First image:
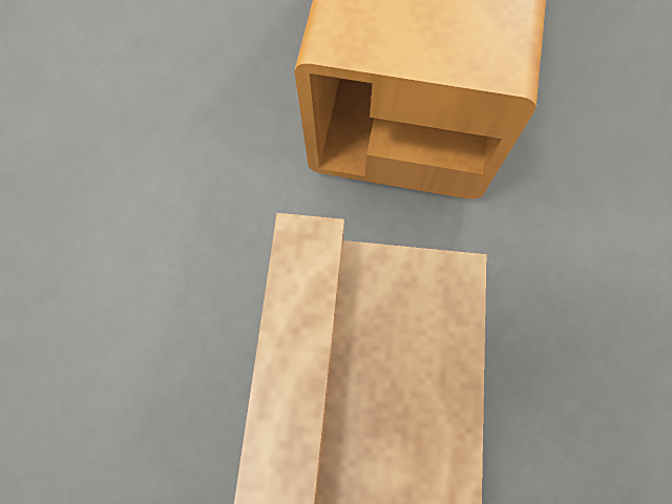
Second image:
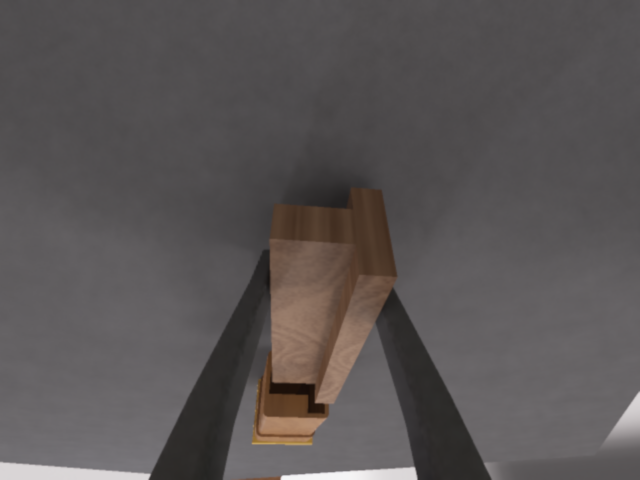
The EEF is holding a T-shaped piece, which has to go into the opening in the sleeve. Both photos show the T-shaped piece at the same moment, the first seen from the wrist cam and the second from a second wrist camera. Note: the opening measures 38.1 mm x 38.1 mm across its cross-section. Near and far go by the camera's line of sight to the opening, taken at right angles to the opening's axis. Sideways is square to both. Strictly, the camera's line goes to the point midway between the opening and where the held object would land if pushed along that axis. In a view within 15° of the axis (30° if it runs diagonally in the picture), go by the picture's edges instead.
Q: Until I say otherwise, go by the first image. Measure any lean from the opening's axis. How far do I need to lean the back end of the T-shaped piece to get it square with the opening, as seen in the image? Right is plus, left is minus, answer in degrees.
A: -5°

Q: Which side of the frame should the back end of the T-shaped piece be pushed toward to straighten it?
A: Left

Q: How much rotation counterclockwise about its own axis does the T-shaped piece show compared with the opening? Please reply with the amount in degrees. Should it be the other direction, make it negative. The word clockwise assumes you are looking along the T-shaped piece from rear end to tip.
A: -1
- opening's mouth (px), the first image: (402, 142)
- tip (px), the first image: (381, 256)
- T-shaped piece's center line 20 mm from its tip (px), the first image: (372, 358)
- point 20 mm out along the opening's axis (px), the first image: (386, 229)
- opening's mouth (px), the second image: (297, 382)
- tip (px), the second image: (303, 370)
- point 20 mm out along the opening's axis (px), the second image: (301, 373)
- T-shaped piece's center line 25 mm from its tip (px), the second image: (306, 355)
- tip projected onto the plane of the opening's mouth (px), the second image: (297, 382)
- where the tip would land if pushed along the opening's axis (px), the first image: (401, 142)
